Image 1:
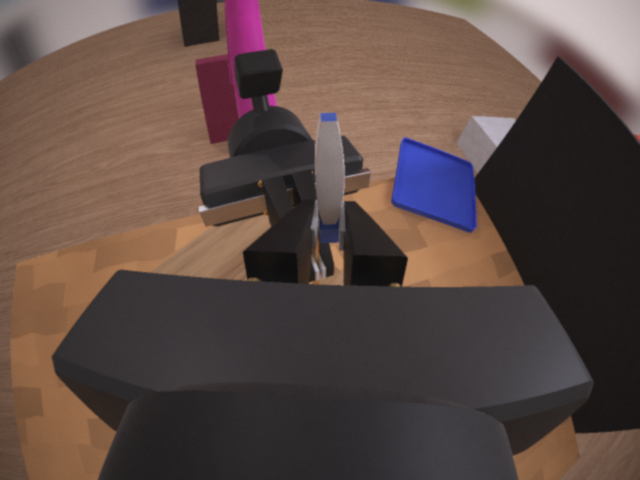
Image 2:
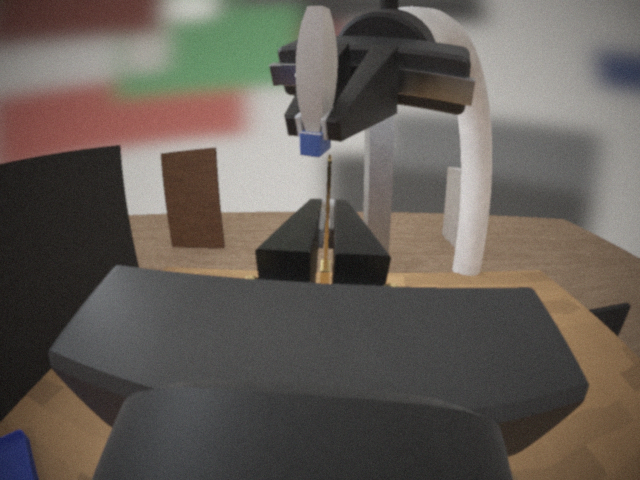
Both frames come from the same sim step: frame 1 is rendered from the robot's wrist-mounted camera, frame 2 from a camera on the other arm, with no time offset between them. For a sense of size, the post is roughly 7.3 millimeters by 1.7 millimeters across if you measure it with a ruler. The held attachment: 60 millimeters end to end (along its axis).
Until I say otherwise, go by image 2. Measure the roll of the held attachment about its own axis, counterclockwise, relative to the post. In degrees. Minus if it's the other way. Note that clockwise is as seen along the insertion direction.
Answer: -17
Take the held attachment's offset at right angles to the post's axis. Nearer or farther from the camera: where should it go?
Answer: nearer
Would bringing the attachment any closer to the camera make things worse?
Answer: No
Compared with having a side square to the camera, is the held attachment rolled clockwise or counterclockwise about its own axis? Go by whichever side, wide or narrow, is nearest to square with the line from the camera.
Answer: clockwise
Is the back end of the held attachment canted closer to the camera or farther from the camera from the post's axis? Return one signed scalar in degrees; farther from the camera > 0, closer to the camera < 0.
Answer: -1
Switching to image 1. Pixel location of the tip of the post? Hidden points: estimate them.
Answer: (314, 228)
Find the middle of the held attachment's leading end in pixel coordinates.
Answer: (329, 232)
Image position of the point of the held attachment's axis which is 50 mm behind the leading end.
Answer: (328, 140)
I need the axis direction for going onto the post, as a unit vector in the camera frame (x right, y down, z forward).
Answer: [0.02, 0.66, 0.75]
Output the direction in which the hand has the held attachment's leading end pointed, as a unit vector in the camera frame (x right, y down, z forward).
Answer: [0.02, 0.68, 0.73]
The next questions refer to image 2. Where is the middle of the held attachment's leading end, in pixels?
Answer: (315, 151)
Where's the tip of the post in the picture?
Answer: (329, 156)
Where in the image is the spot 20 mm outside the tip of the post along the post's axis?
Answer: (331, 108)
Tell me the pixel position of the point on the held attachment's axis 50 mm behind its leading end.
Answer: (318, 32)
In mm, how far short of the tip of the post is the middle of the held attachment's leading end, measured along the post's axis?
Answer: 0.3 mm
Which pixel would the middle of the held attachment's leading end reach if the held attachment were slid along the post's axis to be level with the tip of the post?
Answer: (315, 152)
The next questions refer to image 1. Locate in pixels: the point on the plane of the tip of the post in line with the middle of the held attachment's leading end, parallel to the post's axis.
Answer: (329, 233)
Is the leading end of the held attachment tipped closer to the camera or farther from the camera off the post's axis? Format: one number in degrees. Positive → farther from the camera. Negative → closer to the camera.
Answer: -1
